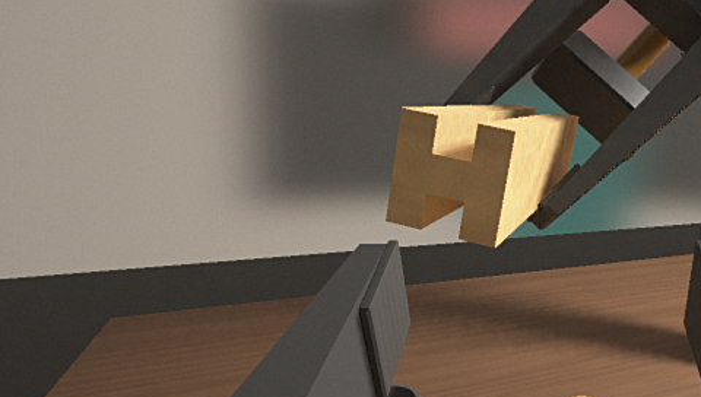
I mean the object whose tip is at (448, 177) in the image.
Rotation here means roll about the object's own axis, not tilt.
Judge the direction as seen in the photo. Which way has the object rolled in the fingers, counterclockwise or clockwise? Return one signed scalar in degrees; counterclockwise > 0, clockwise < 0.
31
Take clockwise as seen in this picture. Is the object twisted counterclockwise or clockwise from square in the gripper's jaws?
Counterclockwise
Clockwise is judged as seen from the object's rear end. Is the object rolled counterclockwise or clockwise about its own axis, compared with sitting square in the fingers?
Clockwise
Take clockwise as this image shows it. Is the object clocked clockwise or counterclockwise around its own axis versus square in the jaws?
Counterclockwise
